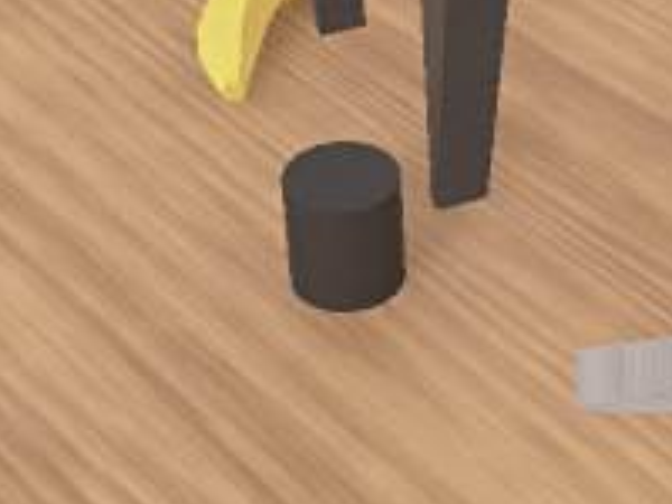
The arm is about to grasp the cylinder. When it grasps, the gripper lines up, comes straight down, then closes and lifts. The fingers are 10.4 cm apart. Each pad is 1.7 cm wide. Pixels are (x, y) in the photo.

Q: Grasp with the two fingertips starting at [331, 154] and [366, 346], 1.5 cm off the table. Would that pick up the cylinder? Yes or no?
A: Yes
